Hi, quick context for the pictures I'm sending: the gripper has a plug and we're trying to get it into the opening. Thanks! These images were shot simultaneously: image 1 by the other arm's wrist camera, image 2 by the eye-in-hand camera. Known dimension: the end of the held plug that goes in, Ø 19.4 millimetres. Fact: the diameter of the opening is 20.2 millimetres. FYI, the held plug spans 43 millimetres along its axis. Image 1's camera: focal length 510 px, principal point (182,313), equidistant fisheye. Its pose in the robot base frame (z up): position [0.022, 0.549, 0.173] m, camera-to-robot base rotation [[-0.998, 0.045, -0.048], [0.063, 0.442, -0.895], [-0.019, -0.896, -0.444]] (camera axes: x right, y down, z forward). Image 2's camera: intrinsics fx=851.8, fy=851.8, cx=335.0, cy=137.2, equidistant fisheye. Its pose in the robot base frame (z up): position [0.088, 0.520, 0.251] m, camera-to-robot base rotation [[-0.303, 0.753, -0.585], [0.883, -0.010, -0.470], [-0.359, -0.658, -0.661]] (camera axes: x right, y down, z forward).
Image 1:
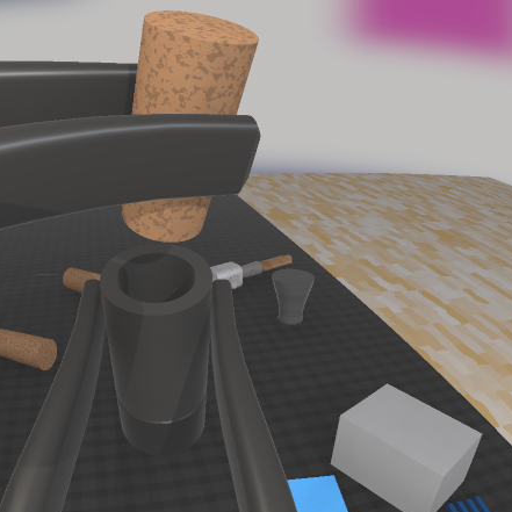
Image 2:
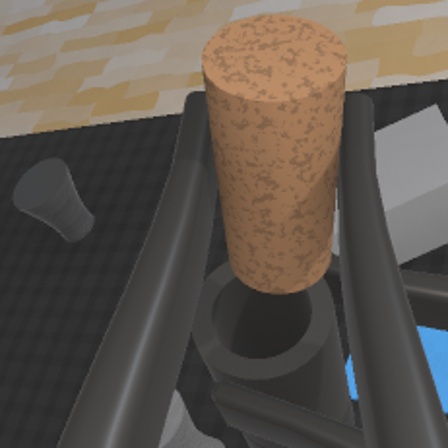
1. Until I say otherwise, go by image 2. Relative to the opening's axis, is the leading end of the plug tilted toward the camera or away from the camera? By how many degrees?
7° toward

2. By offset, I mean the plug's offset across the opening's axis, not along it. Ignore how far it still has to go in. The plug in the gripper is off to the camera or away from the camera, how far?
To the camera, 2.0 mm.

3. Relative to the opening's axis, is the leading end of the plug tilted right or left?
left

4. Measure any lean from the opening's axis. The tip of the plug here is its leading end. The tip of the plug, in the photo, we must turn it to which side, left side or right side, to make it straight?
right

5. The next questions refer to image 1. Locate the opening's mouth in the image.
(156,276)

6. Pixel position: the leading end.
(162,216)

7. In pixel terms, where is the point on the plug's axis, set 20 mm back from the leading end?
(179,135)

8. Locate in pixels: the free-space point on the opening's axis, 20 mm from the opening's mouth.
(153,209)

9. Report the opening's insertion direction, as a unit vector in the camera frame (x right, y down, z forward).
[0.00, 0.73, 0.69]

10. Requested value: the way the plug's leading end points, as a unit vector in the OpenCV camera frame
[-0.18, 0.68, 0.71]

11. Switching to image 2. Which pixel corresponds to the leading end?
(280,253)

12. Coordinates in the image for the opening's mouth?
(261,312)

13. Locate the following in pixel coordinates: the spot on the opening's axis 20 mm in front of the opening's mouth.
(243,260)

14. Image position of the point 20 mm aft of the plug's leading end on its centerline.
(277,171)

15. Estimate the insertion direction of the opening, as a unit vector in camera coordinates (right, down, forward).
[0.08, 0.63, 0.77]

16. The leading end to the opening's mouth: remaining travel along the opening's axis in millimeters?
22.2 mm

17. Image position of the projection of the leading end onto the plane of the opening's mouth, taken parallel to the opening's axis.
(295,312)

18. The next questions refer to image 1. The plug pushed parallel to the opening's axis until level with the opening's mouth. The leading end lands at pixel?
(165,292)
